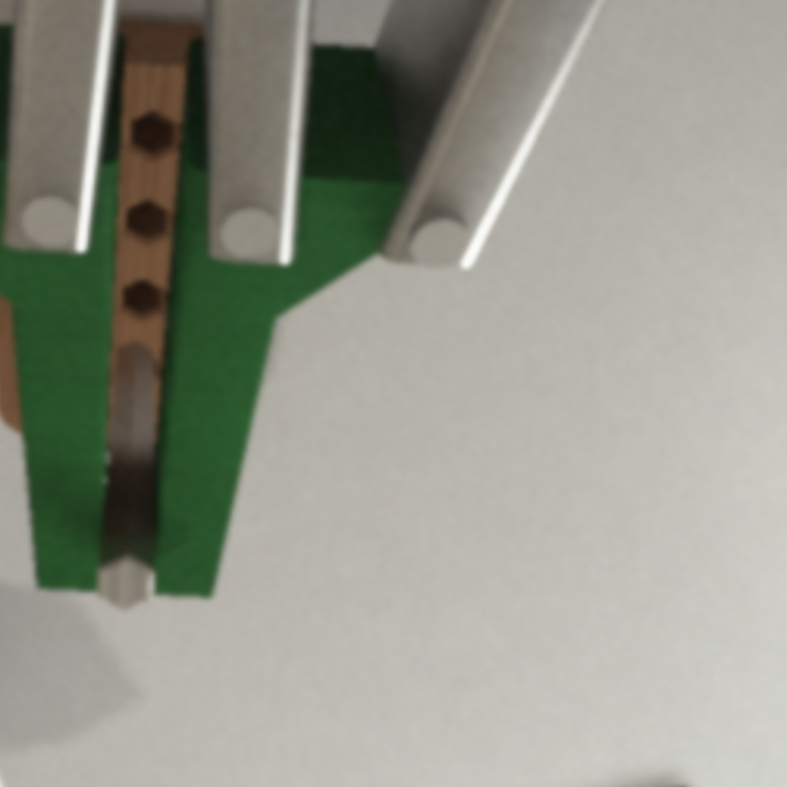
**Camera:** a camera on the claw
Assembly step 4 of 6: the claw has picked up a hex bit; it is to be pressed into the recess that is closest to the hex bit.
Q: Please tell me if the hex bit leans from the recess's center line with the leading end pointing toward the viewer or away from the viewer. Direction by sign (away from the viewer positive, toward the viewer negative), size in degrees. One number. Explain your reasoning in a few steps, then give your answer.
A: If it were straight, the hex bit would be seen about 39° from end-on
It's seen about 19° from end-on
Its back end leans 39 - 19 = 20° toward the viewer, so its leading end points away from the viewer
=> 20
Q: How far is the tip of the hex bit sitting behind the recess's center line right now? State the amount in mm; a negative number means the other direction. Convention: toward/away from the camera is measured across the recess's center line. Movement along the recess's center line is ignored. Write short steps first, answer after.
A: Leading end at (134, 359), recess at (141, 299)
Gap along the axis ≈ 11.6 mm
Pushed straight in, it lands at (136, 310)
Its miss has a component of 10.9 px away from the viewer
Scale that way ≈ 5.37 px/mm
Offset = 10.9 / 5.37 = 2.0 mm
=> 2.0
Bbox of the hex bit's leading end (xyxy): [115, 339, 153, 378]
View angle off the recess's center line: 37°
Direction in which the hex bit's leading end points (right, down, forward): [0.01, -0.44, 0.90]
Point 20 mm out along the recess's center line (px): (138, 386)
